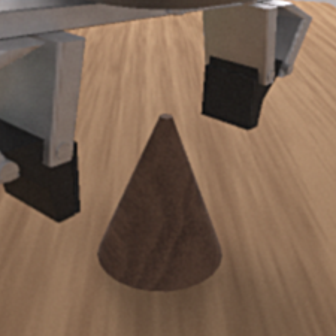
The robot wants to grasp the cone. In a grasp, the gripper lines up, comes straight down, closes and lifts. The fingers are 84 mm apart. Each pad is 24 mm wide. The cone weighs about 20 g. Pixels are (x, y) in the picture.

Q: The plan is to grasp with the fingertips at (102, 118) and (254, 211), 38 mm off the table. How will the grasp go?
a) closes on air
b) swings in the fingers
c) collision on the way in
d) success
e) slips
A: d
